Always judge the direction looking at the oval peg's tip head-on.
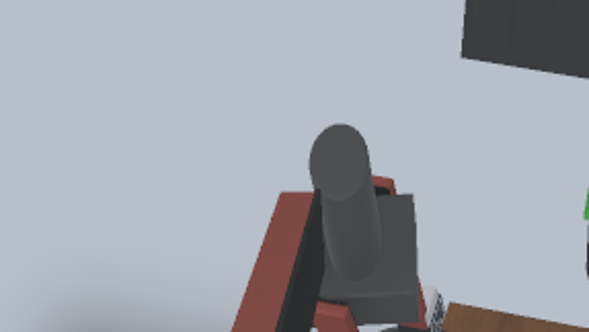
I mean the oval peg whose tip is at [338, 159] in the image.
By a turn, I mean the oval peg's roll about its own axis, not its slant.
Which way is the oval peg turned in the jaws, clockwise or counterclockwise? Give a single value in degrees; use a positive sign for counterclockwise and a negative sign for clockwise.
+17.6
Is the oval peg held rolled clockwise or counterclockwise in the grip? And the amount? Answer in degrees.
17.6° counterclockwise
